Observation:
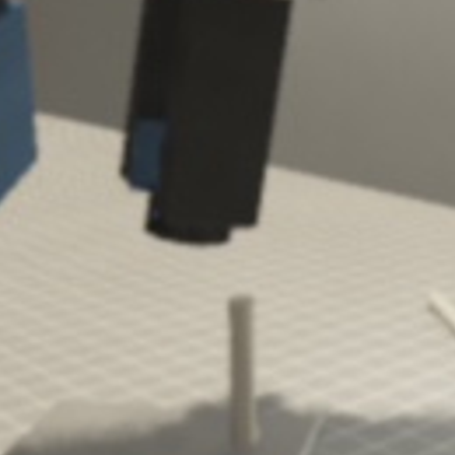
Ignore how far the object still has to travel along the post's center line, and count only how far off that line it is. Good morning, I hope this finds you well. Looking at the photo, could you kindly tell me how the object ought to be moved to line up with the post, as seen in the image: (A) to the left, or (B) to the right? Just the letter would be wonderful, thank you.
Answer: B
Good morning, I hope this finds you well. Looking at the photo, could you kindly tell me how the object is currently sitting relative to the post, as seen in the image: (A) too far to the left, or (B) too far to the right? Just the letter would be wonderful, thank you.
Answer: A
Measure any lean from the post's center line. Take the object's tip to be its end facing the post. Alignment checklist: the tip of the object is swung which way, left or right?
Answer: left
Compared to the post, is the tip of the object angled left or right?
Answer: Left.
